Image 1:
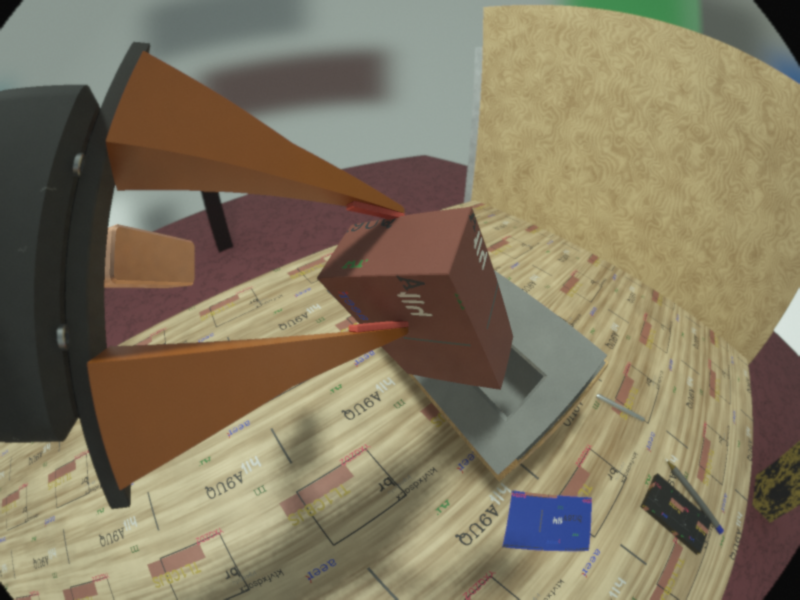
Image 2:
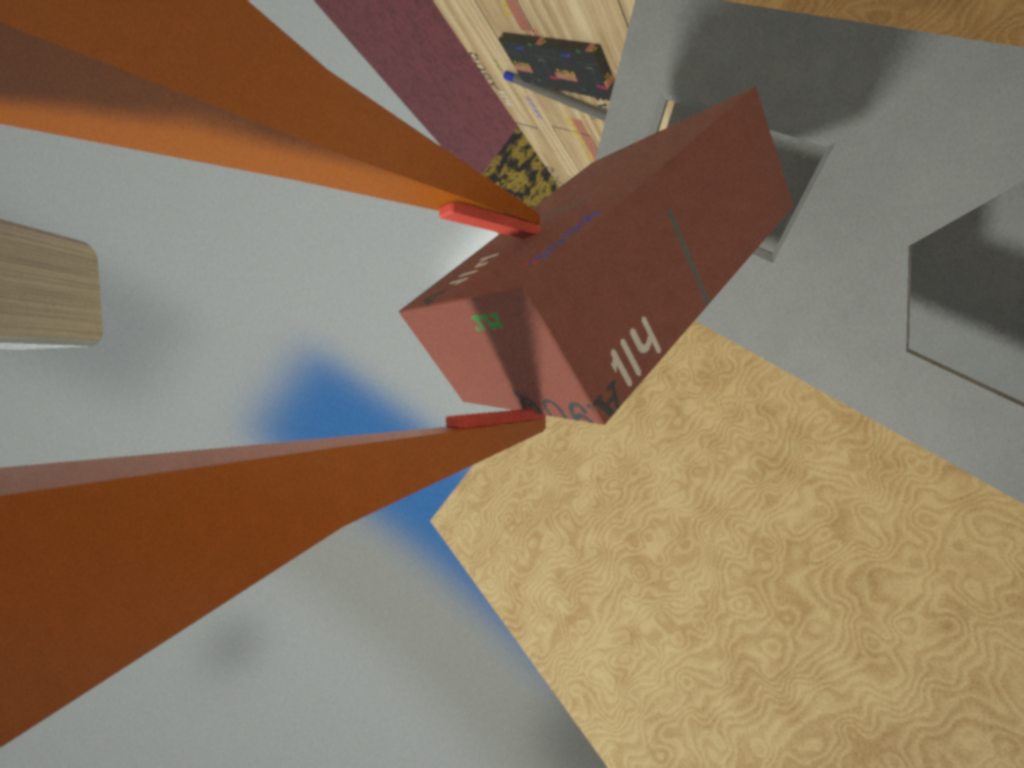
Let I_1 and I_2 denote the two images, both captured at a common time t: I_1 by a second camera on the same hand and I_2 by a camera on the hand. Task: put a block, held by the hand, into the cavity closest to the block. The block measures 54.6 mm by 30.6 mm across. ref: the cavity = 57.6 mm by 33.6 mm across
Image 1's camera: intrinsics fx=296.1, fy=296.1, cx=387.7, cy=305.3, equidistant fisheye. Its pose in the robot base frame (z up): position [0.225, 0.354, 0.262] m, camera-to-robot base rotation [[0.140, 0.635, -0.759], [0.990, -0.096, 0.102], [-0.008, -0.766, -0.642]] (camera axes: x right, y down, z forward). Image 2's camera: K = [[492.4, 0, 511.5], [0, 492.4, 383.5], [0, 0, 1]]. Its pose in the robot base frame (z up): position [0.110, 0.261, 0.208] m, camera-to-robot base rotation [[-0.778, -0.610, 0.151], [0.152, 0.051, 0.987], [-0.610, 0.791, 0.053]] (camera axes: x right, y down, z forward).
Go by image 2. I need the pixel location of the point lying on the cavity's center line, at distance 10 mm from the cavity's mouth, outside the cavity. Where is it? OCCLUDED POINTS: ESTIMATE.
[700, 176]

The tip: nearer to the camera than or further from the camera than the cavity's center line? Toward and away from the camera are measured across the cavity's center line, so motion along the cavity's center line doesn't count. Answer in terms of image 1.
further

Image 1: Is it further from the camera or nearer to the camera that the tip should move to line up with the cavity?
nearer

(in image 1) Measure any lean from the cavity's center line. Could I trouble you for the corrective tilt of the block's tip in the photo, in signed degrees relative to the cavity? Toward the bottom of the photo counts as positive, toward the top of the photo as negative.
-22°

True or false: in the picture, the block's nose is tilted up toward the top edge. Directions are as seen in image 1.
False

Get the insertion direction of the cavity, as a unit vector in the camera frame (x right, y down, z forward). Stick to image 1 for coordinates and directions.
[0.64, 0.26, 0.72]

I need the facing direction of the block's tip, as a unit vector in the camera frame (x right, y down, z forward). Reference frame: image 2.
[0.66, -0.64, 0.41]

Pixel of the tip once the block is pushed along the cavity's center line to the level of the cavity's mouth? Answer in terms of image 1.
[483, 363]

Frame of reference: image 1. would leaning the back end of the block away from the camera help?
yes

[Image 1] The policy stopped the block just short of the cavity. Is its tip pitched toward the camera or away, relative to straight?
Its tip is pitched away from the camera.

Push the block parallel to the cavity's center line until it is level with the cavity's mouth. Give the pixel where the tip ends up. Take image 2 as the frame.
[737, 173]

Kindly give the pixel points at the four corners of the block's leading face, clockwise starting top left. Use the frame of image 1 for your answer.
[425, 329], [513, 337], [501, 390], [407, 374]

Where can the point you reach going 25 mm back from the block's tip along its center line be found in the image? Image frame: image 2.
[633, 224]

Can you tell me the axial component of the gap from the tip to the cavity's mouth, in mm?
34.9

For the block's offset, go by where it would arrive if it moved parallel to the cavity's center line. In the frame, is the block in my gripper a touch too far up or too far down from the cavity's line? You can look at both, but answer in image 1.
up

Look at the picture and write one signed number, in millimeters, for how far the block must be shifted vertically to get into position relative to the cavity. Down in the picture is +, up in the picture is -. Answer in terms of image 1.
+0.9 mm

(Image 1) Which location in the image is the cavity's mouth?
[493, 367]

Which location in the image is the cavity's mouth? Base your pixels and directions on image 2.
[715, 175]

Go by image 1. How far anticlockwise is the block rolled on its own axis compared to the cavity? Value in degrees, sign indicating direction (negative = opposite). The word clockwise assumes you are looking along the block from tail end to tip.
+35

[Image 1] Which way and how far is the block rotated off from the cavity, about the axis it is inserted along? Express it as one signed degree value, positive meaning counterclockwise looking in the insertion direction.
+35°

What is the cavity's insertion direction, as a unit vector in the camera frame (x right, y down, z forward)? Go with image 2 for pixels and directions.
[0.74, -0.32, 0.60]

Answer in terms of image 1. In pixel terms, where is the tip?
[459, 356]

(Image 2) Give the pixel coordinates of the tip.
[681, 181]

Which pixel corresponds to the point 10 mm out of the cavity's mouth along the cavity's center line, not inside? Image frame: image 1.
[487, 365]

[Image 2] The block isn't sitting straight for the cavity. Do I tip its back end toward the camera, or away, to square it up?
Toward

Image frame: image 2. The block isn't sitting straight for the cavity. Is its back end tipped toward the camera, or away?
Away
